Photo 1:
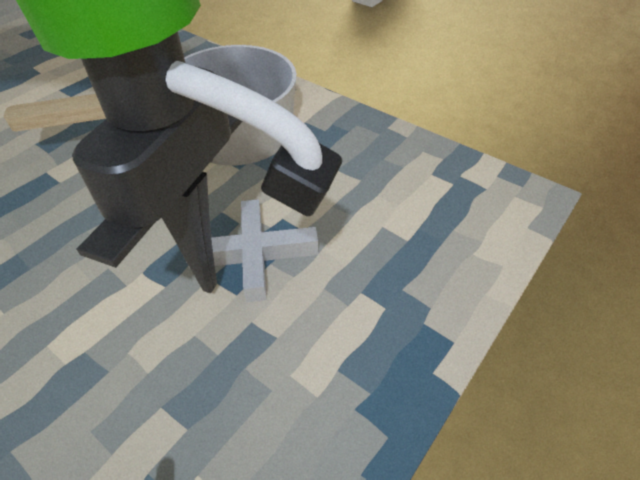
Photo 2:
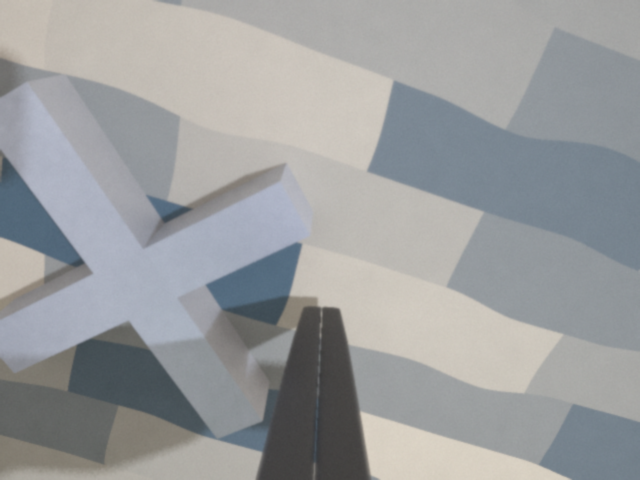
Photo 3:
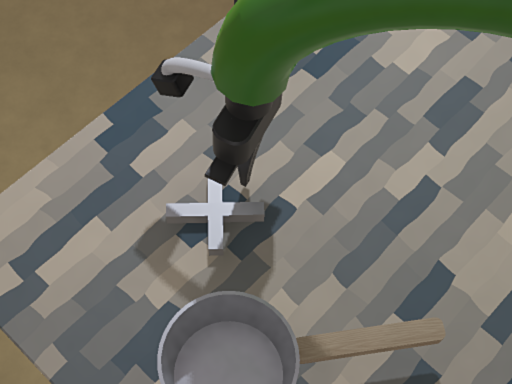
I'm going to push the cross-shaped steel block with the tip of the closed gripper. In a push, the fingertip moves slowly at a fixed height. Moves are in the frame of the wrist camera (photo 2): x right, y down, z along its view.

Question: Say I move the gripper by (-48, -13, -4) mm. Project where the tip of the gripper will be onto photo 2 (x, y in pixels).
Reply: (145, 270)

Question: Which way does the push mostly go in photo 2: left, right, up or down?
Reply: left

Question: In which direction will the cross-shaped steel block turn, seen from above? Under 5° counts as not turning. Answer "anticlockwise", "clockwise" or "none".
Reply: none

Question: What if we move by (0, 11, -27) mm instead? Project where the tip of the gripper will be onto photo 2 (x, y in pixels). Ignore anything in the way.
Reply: (321, 378)

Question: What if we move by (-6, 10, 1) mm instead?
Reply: (300, 350)

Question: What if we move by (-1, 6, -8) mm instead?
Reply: (318, 343)

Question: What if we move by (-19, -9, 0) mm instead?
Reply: (253, 281)
